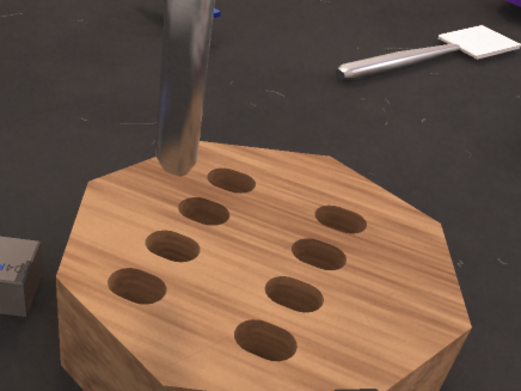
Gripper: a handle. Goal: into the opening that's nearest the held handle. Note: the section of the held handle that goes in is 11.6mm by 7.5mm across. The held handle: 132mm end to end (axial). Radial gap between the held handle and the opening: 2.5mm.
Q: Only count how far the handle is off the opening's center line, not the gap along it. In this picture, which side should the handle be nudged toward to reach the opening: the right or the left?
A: It should be nudged toward the right.

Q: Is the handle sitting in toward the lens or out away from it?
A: out

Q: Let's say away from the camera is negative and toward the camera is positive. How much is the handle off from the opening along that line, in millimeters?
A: -1.3 mm
